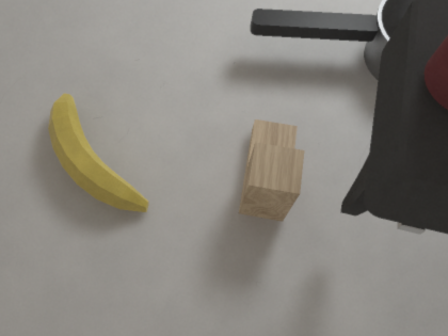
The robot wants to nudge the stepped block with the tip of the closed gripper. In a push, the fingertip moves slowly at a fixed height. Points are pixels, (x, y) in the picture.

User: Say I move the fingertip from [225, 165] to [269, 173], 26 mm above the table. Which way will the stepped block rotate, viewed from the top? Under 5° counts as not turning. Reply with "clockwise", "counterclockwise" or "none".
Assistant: none

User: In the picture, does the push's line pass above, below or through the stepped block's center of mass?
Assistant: Through it
